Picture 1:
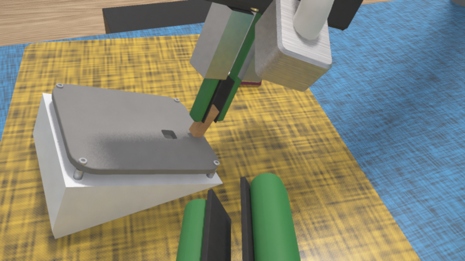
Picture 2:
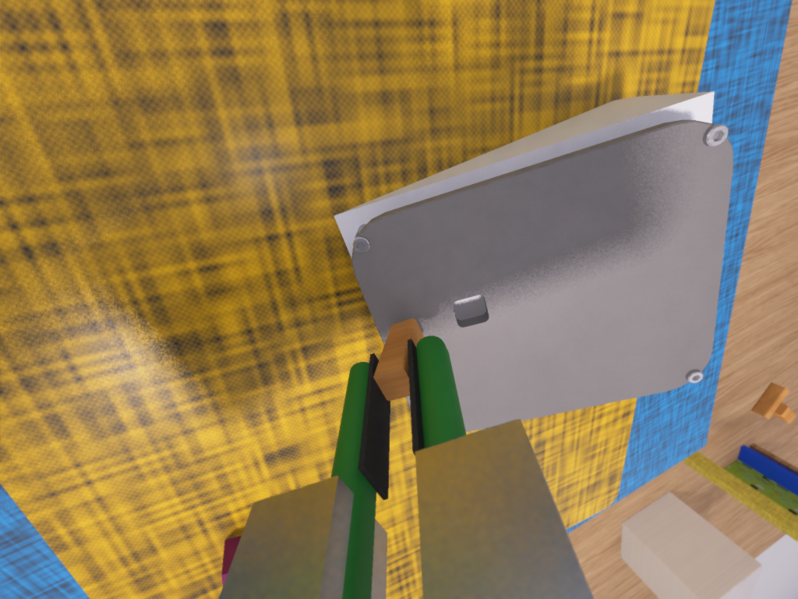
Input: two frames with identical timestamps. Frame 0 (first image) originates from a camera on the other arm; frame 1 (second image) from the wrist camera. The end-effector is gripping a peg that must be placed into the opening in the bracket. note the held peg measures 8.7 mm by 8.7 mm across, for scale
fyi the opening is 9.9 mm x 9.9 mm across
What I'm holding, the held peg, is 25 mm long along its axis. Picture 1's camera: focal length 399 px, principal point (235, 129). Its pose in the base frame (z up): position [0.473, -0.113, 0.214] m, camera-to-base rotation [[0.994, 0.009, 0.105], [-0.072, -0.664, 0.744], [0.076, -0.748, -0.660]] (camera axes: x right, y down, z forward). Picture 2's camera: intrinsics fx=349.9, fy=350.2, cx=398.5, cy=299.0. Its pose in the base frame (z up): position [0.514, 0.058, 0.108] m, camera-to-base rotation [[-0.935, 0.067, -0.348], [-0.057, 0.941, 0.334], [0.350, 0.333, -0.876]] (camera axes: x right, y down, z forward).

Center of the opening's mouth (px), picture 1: (169, 134)
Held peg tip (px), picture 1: (195, 133)
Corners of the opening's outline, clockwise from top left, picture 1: (160, 129), (173, 130), (177, 139), (165, 138)
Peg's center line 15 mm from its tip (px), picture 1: (205, 117)
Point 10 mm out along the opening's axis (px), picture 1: (174, 123)
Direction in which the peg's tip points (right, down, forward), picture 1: [-0.54, 0.73, 0.42]
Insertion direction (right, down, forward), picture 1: [-0.42, 0.79, 0.46]
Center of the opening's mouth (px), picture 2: (471, 311)
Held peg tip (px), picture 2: (407, 332)
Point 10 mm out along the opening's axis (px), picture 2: (476, 329)
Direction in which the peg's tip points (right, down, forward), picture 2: [0.15, -0.44, 0.88]
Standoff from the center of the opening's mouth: 3 mm
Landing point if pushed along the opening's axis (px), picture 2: (407, 328)
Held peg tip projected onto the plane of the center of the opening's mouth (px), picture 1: (194, 135)

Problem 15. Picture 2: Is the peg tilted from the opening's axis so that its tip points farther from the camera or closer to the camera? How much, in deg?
3 degrees farther

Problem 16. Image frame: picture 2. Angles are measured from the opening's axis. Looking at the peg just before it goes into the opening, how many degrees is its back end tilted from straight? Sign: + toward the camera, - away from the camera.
+3°

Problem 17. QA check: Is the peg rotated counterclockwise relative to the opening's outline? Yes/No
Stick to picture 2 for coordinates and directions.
Yes

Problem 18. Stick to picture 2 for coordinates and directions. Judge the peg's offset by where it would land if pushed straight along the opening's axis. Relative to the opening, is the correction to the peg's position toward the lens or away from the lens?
Toward the lens

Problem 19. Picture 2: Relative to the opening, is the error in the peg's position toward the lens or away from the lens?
Away from the lens

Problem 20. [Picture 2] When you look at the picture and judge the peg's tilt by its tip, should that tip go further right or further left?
The tip should go further left.

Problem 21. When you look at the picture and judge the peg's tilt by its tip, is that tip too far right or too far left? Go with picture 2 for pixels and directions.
The tip is too far right.
